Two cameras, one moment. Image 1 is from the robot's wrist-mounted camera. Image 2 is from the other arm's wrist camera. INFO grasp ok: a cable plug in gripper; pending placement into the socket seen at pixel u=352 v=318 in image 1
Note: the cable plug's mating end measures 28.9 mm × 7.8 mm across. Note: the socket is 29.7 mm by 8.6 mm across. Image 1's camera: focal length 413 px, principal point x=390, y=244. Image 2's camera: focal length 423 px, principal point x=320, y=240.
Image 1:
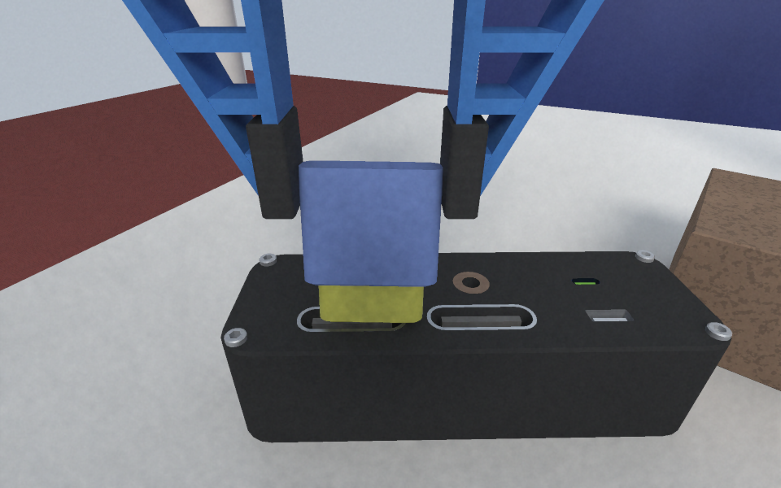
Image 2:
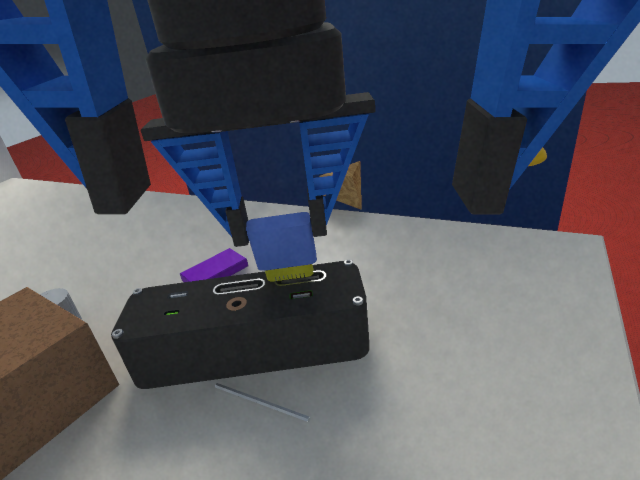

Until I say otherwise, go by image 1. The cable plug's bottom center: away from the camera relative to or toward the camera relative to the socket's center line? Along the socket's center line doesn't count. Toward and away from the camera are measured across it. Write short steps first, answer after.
Image 1: bottom at x=371, y=315, socket at x=352, y=318
Image 2: bottom at x=290, y=274, socket at x=300, y=278
Let g be the gap along the axis, d the offset away from image 1's camera, and s the offset to the right in image 1
s ≈ 5.5 mm
In image 1 it looks 0.3 mm out along the axis: 0.74 g + 0.67 d - 0.02 s = 0.3
In image 2 it looks 3.1 mm out along the axis: 0.81 g - 0.58 d - 0.01 s = 3.1
Solving: g = 2.4 mm, d = -2.1 mm
Answer: toward
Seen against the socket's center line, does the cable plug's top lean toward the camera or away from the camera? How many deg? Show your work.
Bottom at x=371, y=315
30 mm back along its center line: x=371, y=213
If it were straight, that would be at x=368, y=222
The difference has a component of 11.3 px away from the camera
At about 1.89 px/mm, that's 11.3 / 1.89 = 6.0 mm
Its top leans asin(6.0 / 30) = 12° that way, so its bottom points toward the camera
Answer: 12° away
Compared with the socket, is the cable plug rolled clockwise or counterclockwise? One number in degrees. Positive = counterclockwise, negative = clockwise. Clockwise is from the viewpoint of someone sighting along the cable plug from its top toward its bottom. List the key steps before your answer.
Across its bottom, its midline runs from x=320, y=314 to x=421, y=316
Matched to the socket, that would run from x=320, y=315 to x=421, y=315
So it's rolled about 1° clockwise
Answer: -1
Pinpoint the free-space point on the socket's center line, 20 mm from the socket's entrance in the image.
x=348, y=261
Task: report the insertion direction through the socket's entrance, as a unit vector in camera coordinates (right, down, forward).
[0.00, 0.85, 0.53]
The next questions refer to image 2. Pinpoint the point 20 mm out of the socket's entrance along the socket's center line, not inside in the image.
x=295, y=250
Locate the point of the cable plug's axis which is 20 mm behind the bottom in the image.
x=284, y=251
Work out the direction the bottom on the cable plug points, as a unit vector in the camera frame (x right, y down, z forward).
[0.11, 0.73, 0.68]
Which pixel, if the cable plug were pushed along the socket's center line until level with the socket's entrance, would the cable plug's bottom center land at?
x=290, y=277
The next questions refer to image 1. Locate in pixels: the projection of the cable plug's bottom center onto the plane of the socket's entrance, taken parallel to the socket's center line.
x=371, y=322
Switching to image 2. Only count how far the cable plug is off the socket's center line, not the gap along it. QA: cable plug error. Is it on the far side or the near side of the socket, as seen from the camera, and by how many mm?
Far side, 2.0 mm
